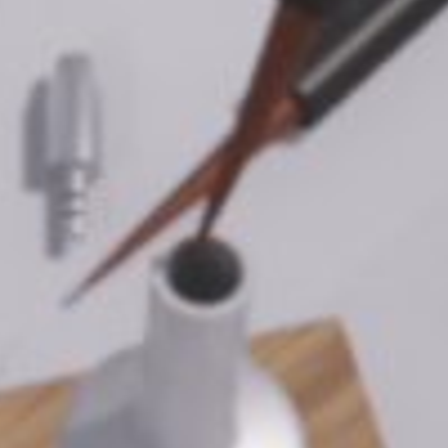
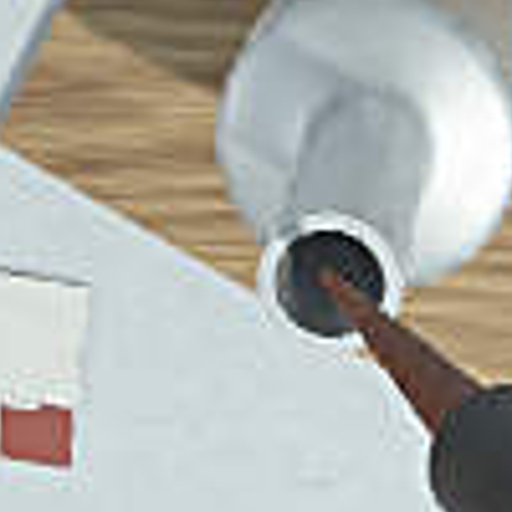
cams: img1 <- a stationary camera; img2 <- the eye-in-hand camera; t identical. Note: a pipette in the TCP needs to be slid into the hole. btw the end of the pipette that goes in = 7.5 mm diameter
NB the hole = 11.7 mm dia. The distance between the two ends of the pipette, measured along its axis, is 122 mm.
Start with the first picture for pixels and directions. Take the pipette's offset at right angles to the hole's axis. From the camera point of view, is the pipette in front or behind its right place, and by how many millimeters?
Behind, 1.2 mm
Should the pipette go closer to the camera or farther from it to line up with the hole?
Closer
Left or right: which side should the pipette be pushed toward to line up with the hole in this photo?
right
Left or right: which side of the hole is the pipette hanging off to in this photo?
left
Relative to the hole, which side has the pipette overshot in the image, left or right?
Left
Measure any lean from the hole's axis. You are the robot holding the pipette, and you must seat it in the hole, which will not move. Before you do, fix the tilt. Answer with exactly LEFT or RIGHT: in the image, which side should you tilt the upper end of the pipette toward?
LEFT
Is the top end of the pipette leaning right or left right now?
Right
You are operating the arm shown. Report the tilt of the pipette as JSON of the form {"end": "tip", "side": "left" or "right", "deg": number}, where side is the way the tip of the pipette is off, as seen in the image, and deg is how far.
{"end": "tip", "side": "left", "deg": 12.1}
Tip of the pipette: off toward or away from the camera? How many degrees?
Toward, 17.0°
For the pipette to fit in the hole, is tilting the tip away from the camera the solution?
Yes
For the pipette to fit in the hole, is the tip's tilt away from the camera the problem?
No
